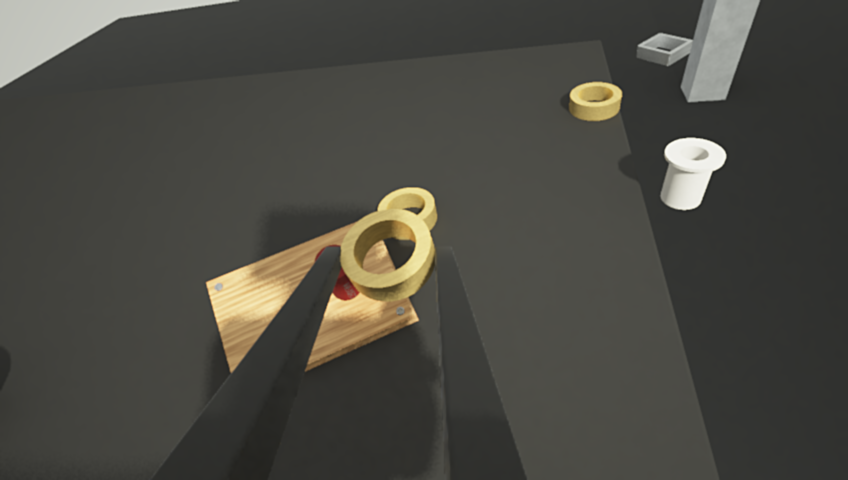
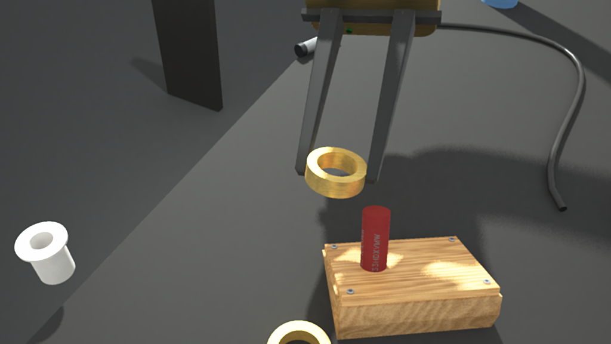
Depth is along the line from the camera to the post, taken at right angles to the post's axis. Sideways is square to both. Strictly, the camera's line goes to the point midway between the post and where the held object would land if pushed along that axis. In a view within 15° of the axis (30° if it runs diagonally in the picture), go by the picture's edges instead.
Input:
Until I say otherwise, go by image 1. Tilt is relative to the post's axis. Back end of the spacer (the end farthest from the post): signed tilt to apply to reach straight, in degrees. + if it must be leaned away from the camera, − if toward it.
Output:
-16°

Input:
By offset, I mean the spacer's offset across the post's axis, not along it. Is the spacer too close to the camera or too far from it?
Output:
Too close

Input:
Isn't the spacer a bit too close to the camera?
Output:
Yes

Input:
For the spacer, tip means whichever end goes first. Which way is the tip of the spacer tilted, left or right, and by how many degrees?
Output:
Right, 6 degrees

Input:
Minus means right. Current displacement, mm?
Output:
-23 mm

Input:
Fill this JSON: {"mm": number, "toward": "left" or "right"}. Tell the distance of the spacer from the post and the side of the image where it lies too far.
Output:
{"mm": 23, "toward": "right"}

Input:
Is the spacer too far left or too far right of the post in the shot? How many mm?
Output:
Right, 23 mm
